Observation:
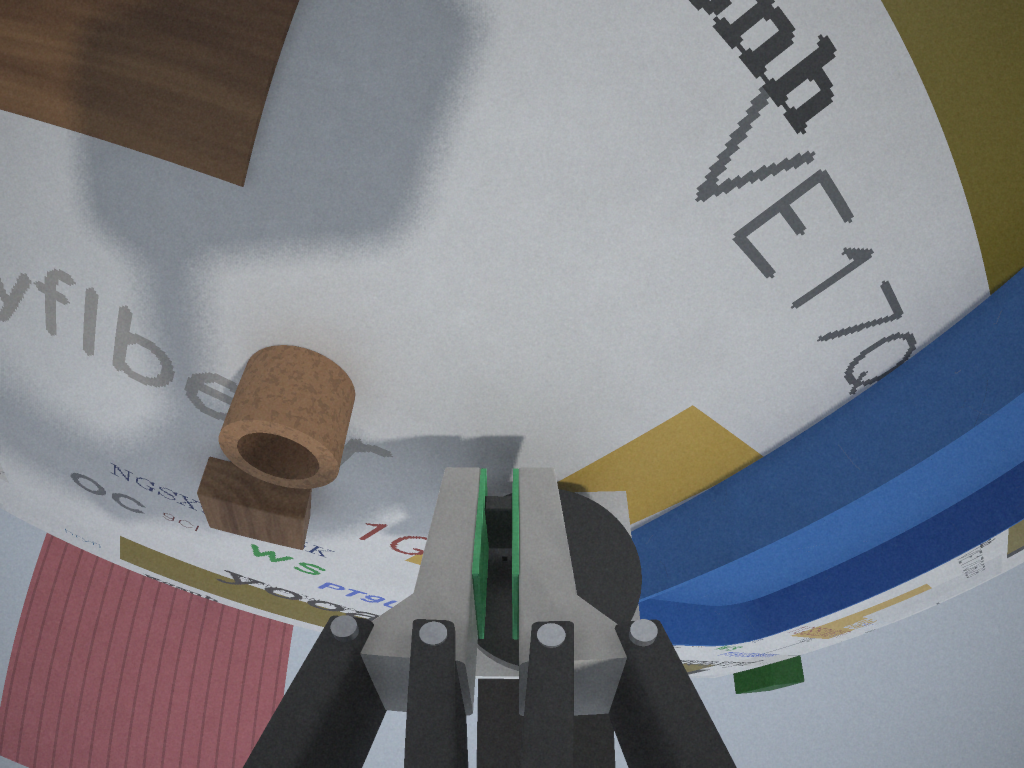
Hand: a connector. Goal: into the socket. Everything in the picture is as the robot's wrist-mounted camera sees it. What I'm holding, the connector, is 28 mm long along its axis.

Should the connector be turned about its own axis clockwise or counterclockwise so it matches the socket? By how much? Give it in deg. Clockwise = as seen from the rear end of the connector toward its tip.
0°
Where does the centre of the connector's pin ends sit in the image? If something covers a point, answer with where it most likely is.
(501, 552)
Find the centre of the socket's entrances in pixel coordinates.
(509, 558)
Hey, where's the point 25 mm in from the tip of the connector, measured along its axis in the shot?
(499, 508)
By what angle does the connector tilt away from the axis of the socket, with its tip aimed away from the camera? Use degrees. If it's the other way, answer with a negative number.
-2
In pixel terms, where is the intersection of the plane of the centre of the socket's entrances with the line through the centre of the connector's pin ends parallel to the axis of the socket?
(502, 555)
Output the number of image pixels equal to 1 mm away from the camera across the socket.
3.5
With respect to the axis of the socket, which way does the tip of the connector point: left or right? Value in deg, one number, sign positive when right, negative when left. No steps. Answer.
-1
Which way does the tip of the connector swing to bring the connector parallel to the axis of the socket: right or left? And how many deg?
right, 1°
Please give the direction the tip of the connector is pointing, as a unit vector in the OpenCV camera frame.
[0.00, 0.67, 0.75]
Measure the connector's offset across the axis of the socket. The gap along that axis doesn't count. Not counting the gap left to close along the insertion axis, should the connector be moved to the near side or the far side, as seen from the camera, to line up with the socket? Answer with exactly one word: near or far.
near
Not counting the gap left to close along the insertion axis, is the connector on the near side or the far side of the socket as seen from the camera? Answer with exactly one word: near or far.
far
